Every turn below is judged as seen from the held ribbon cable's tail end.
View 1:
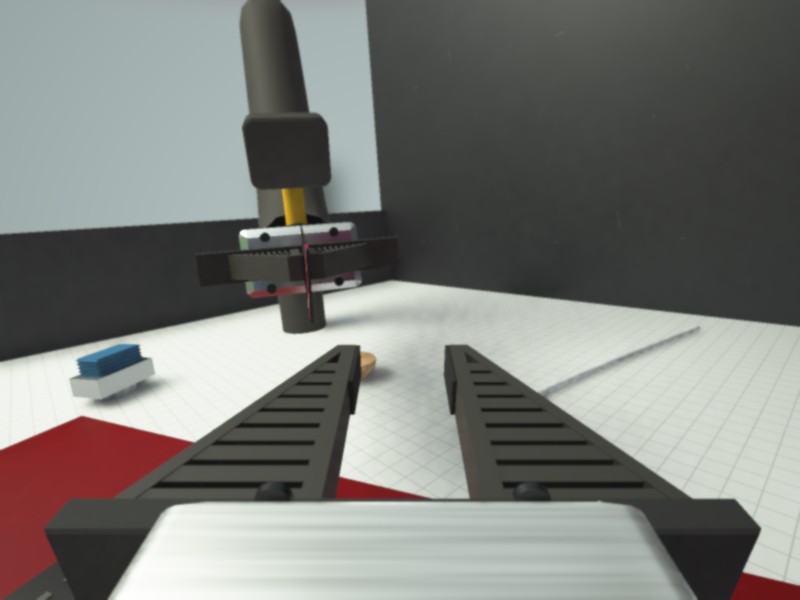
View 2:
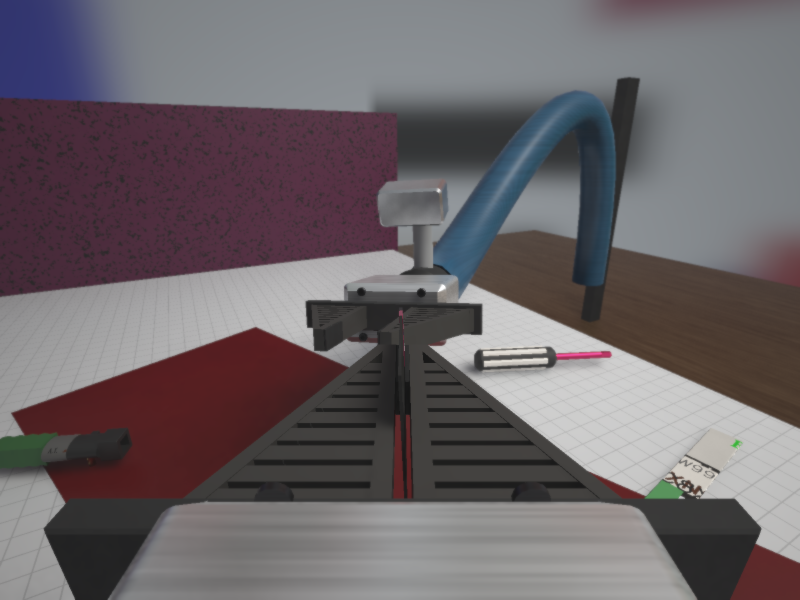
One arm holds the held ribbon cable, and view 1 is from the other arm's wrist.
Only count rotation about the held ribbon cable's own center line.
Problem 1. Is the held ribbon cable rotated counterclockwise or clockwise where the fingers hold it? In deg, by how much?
counterclockwise, 2.5°

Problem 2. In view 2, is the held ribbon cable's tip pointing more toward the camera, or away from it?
away

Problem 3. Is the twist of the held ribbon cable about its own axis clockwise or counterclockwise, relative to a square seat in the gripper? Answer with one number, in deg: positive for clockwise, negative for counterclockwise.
-2.5

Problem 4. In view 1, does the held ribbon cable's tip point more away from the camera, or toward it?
toward
